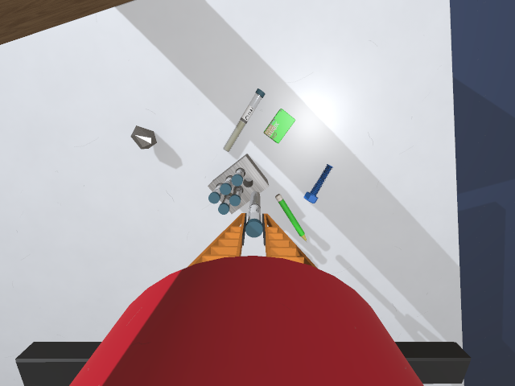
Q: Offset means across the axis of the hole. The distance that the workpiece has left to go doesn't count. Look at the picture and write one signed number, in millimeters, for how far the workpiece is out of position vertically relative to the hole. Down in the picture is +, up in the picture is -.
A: +4 mm

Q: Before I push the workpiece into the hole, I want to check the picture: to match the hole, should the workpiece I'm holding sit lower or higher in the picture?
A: higher

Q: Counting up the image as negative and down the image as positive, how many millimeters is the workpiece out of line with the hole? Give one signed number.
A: +4 mm

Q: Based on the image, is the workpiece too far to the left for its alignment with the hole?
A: No

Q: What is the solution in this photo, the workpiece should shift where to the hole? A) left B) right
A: A

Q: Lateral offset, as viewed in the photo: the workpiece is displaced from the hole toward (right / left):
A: Right
